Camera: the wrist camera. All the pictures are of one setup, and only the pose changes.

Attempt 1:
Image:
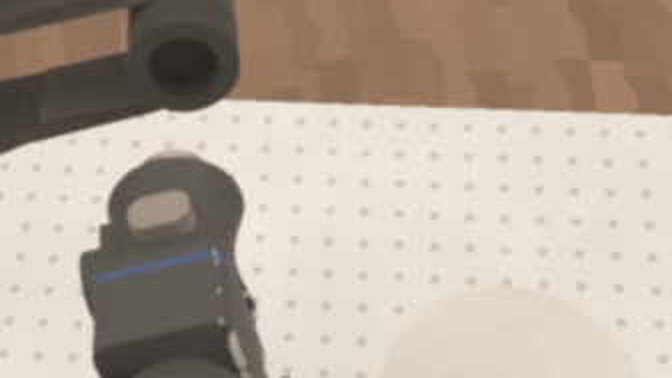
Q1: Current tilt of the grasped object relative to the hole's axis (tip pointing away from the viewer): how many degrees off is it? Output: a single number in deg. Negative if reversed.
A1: -3
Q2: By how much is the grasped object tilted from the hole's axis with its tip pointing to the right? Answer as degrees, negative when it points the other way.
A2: -1
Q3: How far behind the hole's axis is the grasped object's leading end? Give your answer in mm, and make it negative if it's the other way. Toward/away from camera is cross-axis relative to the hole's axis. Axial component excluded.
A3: -0.7
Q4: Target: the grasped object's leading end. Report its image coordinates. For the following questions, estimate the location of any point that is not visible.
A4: (174, 178)
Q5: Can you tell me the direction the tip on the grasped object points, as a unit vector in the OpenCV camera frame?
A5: [-0.02, -0.55, 0.83]

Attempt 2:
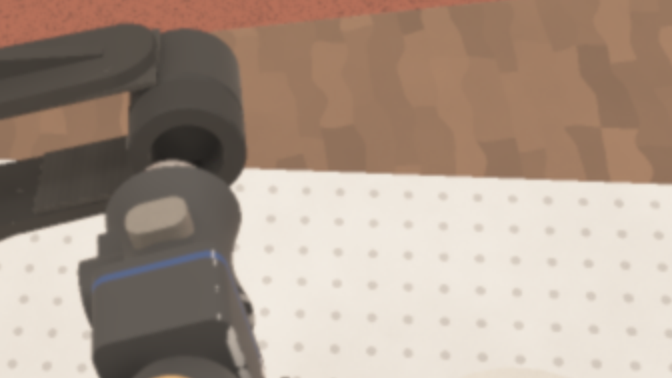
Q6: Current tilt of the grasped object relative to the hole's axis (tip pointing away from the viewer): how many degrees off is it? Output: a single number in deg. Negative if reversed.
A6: -2
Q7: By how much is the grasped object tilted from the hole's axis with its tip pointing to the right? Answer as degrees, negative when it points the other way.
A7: -2
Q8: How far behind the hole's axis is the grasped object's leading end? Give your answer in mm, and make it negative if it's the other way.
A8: -2.8
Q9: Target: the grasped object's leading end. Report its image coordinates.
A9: (171, 190)
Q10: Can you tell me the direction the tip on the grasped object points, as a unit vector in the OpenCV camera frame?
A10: [-0.03, -0.51, 0.86]

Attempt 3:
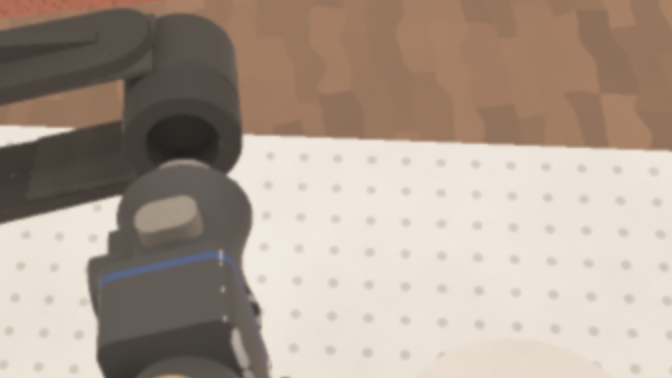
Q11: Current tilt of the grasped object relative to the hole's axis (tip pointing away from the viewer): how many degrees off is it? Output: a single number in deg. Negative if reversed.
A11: 0
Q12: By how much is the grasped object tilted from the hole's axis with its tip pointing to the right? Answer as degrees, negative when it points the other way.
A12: 0
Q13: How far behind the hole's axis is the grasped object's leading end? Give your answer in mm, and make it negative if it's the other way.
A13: 0.0
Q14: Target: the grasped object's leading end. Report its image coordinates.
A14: (183, 189)
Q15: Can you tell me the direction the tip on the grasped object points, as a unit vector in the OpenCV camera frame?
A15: [0.01, -0.51, 0.86]

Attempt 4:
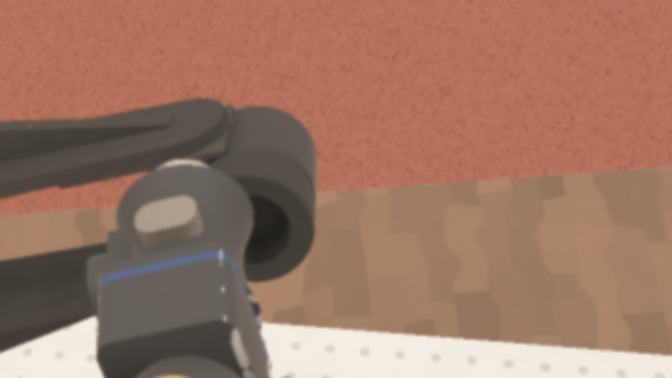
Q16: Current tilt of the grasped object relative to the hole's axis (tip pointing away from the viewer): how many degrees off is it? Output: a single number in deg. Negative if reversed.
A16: -9
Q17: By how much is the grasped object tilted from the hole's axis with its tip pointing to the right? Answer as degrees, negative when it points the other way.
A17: -8
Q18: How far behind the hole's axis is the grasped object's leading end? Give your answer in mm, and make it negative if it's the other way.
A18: -5.4
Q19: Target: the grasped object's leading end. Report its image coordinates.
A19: (183, 189)
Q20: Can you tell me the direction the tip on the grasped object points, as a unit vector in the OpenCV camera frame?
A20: [0.01, -0.51, 0.86]

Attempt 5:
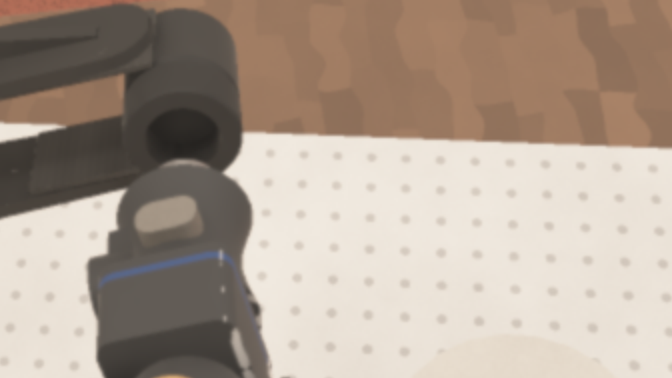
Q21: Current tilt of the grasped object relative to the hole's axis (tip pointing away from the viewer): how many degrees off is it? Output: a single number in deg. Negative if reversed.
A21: 0
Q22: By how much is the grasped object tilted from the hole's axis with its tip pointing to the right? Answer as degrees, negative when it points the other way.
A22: 0
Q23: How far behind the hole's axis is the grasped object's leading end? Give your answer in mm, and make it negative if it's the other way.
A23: 0.0
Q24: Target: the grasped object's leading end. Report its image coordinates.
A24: (183, 189)
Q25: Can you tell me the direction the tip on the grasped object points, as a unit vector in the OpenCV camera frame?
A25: [0.01, -0.51, 0.86]

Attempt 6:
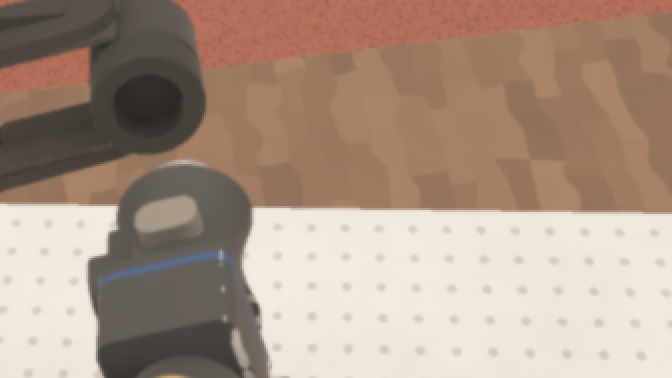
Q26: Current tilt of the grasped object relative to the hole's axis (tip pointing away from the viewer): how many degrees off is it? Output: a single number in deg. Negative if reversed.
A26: -6
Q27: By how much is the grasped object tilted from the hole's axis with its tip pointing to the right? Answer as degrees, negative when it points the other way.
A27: 4
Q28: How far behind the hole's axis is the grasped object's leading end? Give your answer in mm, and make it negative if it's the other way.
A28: 1.8
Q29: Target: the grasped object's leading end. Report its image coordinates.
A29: (183, 189)
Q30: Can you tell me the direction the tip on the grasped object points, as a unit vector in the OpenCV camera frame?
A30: [0.01, -0.51, 0.86]

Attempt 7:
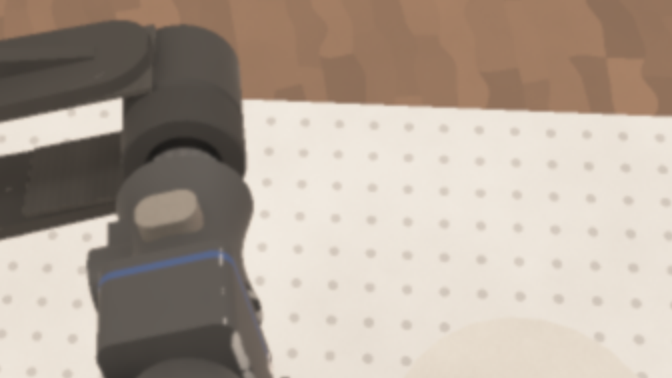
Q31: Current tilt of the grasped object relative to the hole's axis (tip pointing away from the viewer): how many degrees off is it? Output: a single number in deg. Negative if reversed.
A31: 0
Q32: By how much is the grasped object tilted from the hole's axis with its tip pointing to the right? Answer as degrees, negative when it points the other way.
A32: 0
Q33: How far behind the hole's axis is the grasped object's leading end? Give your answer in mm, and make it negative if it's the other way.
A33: 0.0
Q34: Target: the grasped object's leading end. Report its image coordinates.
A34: (184, 176)
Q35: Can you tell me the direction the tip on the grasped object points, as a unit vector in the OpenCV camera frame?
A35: [0.01, -0.56, 0.83]

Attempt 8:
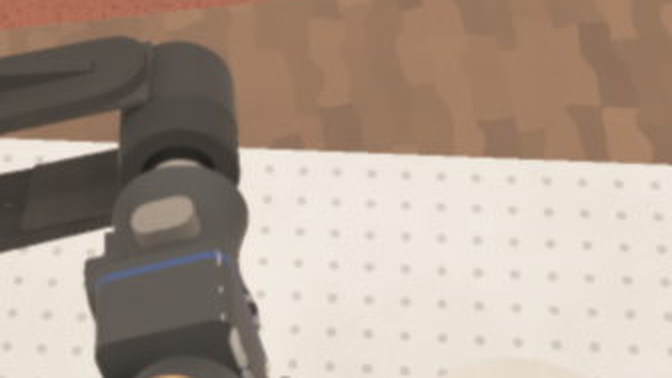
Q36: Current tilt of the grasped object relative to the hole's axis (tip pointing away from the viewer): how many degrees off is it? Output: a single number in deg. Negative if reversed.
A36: 0
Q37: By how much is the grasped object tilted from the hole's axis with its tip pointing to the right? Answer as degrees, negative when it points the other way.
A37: -1
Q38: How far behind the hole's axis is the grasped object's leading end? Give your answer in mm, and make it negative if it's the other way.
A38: -2.2
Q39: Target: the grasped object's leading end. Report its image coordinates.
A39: (179, 189)
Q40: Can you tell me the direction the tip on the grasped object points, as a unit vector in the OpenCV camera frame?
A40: [0.00, -0.51, 0.86]
